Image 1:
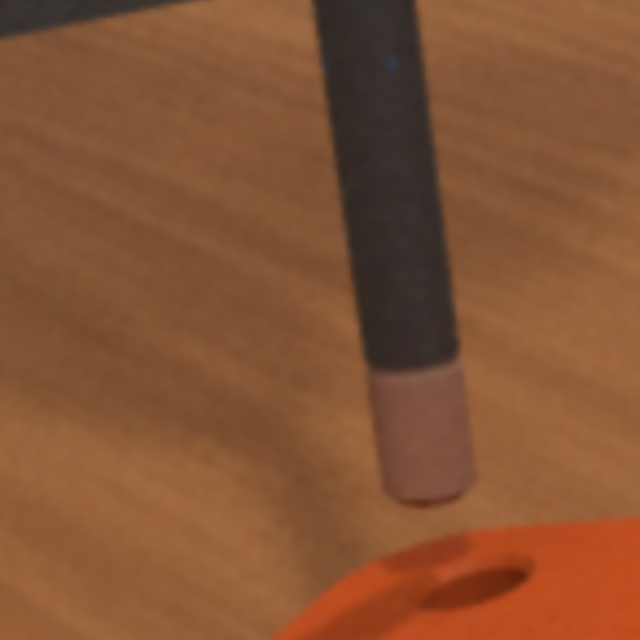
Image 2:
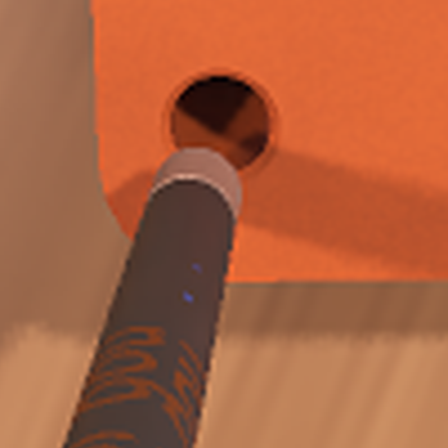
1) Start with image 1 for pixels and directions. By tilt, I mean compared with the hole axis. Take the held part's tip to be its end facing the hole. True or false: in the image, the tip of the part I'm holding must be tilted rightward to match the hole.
True
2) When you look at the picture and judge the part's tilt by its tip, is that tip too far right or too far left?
The tip is too far left.
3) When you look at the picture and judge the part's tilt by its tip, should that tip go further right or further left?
The tip should go further right.
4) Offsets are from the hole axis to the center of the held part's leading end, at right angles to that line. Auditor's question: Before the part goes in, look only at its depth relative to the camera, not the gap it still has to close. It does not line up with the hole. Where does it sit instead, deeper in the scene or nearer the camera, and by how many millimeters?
Deeper in the scene, 3.2 mm
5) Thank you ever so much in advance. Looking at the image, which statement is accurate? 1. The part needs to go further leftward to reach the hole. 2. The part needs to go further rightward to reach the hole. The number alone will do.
2
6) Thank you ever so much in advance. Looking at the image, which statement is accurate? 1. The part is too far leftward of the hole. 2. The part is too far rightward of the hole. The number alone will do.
1
